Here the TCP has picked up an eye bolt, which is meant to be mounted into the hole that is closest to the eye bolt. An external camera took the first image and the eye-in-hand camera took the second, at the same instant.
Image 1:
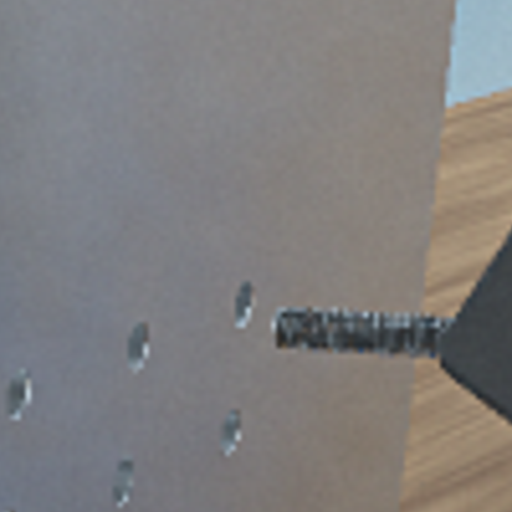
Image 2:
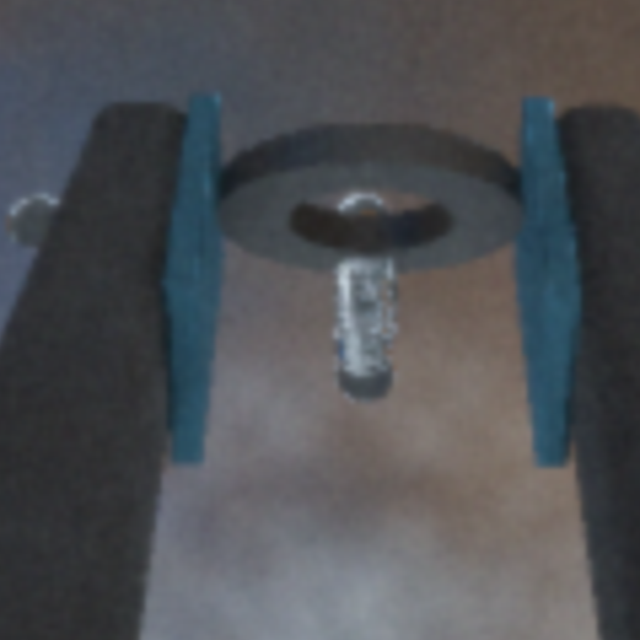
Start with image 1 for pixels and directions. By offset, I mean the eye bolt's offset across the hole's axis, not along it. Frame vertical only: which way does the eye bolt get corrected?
Toward the bottom

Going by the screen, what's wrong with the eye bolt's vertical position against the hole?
It's high

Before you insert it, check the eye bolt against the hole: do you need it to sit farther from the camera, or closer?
Farther
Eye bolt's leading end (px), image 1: [280, 327]
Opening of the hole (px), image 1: [137, 345]
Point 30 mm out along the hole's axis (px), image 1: [446, 403]
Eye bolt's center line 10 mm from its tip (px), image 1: [385, 333]
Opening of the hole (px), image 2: [365, 374]
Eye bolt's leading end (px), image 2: [364, 348]
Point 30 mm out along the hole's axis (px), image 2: [370, 178]
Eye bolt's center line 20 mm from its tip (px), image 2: [368, 245]
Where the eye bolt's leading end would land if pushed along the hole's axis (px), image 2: [362, 425]
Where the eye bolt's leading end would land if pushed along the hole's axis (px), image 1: [142, 302]

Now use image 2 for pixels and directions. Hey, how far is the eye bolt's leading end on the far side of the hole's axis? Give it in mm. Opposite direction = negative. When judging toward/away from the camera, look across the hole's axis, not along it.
-4.1

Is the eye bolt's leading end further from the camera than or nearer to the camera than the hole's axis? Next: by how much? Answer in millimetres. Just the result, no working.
4.1 mm nearer
